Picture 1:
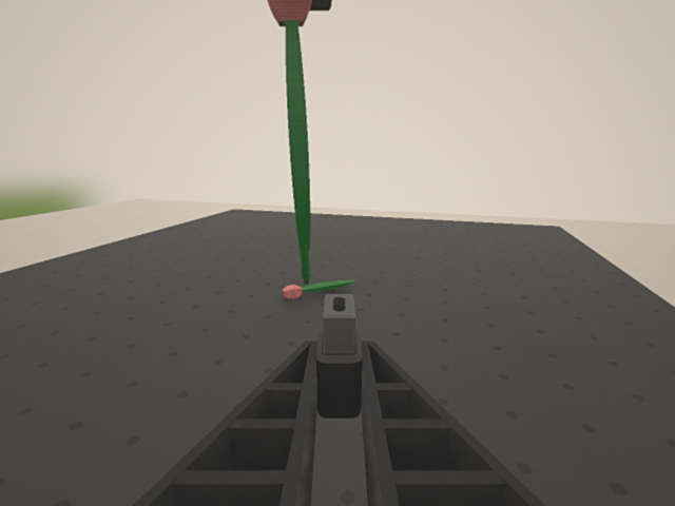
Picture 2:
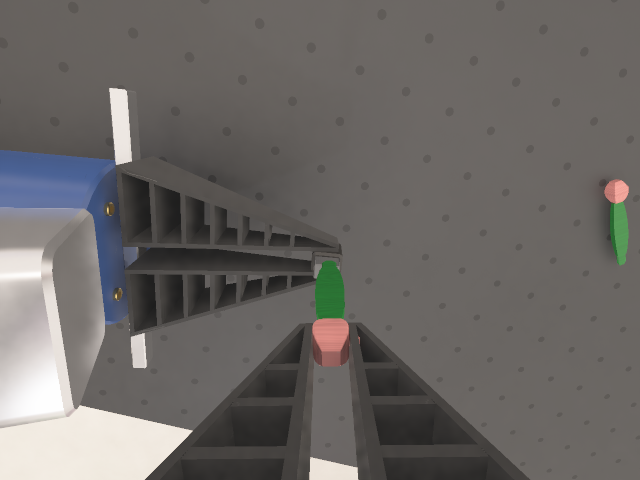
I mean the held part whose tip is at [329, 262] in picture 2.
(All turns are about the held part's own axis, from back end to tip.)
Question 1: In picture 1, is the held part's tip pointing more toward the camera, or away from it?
away
